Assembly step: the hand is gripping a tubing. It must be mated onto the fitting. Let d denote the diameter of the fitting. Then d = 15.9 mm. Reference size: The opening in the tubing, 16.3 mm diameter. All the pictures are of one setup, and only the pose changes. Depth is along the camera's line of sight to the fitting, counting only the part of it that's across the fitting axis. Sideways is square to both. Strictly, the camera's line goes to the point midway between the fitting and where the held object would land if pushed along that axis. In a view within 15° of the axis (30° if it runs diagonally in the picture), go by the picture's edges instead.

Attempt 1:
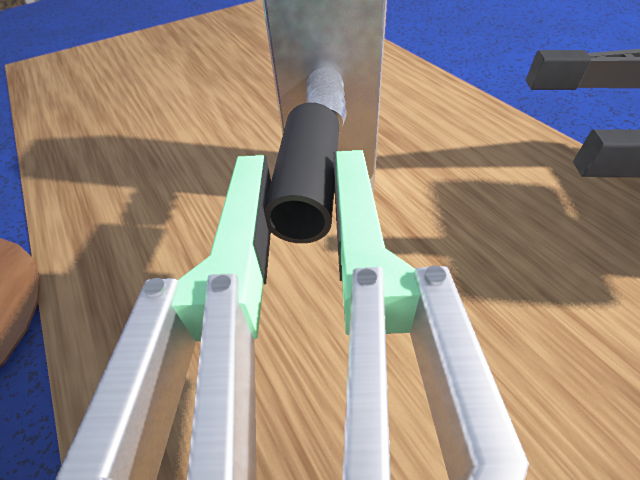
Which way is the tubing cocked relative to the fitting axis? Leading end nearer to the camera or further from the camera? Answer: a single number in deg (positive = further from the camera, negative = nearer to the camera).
1
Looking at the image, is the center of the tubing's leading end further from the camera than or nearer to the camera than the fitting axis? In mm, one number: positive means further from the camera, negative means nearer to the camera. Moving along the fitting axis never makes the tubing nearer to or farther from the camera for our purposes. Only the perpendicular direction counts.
0.4
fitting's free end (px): [326, 123]
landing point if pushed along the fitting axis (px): [312, 125]
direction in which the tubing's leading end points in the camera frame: [0.07, -0.74, 0.67]

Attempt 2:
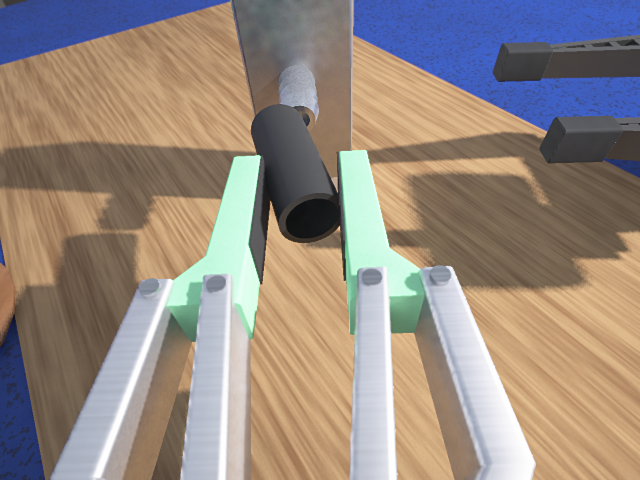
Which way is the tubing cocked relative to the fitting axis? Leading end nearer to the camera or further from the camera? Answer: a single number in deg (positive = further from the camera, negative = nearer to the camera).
1
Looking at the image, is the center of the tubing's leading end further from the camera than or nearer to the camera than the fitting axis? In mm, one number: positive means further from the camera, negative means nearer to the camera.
0.9
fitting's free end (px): [299, 120]
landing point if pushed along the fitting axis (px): [277, 122]
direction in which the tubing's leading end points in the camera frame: [-0.28, -0.71, 0.64]

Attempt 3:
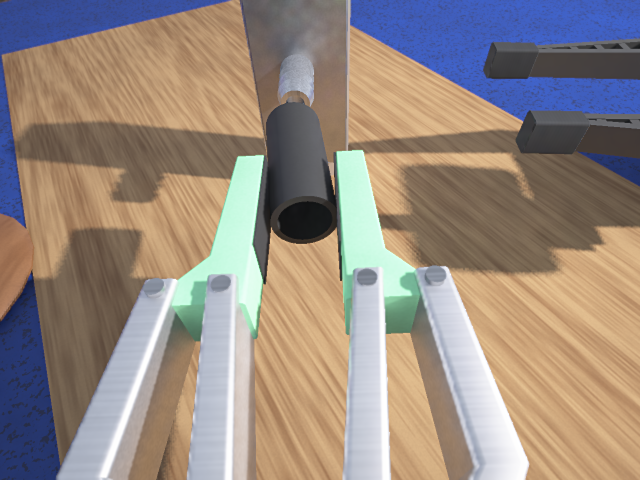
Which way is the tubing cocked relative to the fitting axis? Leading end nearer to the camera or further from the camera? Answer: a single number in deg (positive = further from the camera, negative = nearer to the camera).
1
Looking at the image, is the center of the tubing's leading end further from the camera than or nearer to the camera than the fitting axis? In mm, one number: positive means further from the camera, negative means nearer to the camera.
-3.3
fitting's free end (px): [295, 104]
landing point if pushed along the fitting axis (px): [294, 96]
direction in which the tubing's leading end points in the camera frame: [-0.12, -0.75, 0.66]

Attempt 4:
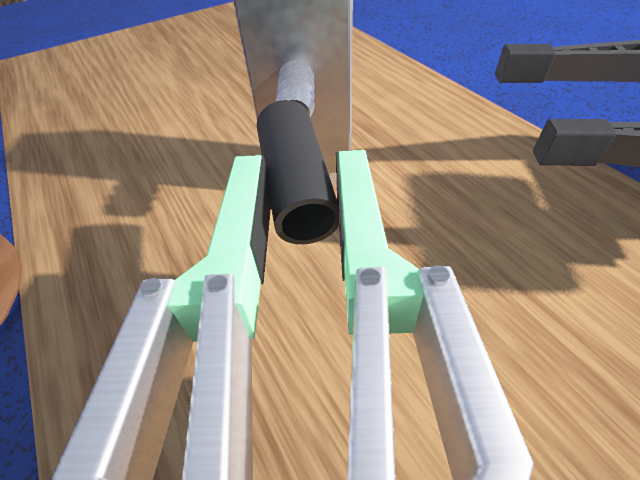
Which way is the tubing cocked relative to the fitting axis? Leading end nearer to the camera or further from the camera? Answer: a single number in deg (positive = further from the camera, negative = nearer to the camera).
-1
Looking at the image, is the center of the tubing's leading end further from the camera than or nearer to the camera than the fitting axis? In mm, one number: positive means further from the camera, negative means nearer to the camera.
-0.7
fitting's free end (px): [294, 114]
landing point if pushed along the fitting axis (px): [284, 111]
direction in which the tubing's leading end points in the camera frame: [-0.21, -0.76, 0.61]

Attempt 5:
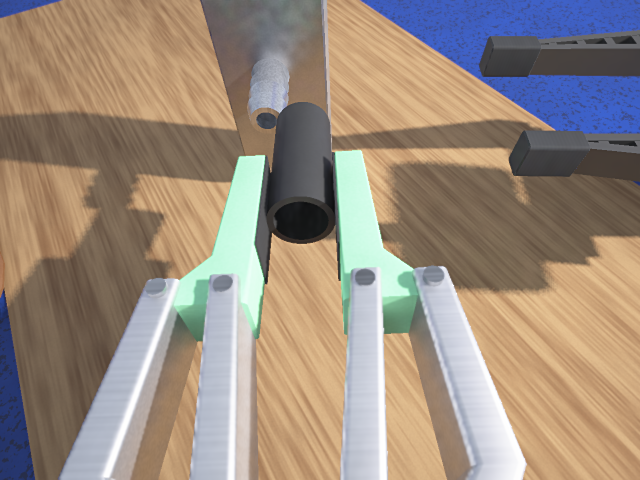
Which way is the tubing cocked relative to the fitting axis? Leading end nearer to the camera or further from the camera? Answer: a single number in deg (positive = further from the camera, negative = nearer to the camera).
7
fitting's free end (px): [266, 120]
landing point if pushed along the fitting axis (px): [303, 120]
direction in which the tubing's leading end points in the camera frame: [-0.02, -0.75, 0.66]

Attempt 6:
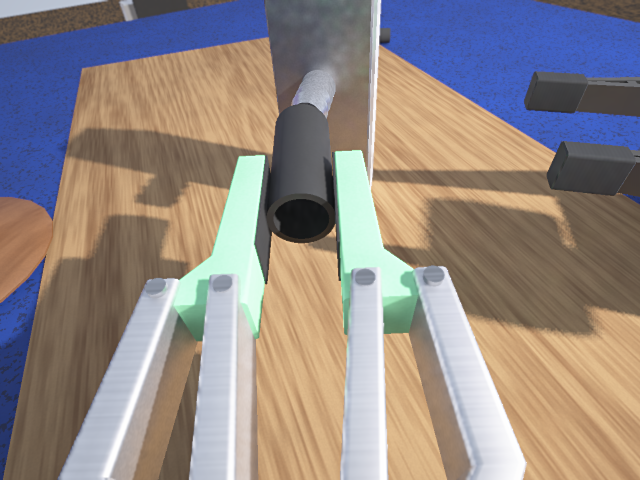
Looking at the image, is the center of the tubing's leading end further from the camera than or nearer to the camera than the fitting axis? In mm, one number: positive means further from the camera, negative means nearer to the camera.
-1.6
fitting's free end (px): [306, 117]
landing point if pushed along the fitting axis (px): [308, 113]
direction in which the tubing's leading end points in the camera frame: [-0.03, -0.73, 0.69]

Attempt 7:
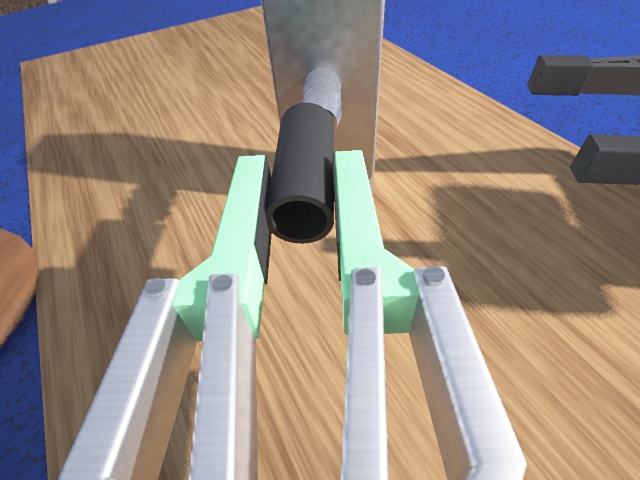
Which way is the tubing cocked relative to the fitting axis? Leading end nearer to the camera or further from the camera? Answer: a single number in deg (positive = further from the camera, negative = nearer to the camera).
0
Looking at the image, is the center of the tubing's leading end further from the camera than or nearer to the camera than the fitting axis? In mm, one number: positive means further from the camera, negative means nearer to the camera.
1.0
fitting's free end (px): [320, 123]
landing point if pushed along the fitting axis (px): [307, 124]
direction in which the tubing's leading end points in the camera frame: [0.02, -0.74, 0.67]

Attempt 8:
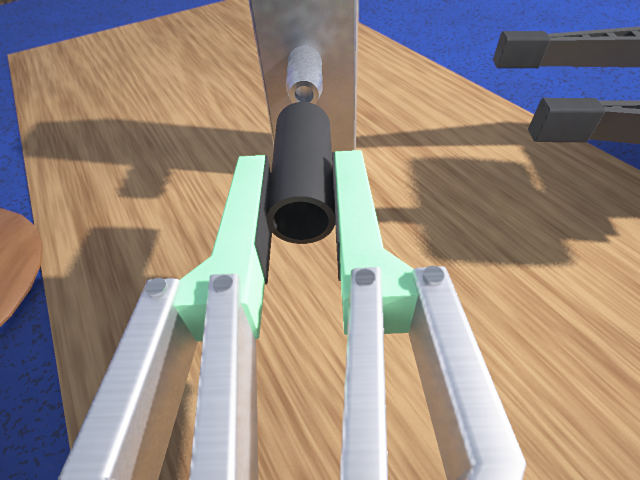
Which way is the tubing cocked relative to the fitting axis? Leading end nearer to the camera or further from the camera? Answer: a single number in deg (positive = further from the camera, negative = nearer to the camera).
0
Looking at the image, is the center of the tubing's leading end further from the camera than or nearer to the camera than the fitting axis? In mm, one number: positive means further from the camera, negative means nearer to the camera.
0.0
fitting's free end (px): [304, 95]
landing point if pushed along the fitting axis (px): [304, 95]
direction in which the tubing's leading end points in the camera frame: [-0.02, -0.75, 0.66]
